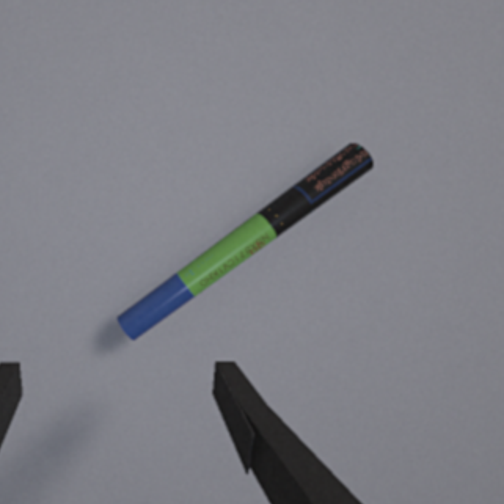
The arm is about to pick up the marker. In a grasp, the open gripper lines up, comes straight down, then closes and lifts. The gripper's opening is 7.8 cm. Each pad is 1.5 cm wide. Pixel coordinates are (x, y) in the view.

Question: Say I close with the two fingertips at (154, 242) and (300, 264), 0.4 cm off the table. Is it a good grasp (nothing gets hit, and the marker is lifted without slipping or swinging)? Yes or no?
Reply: Yes
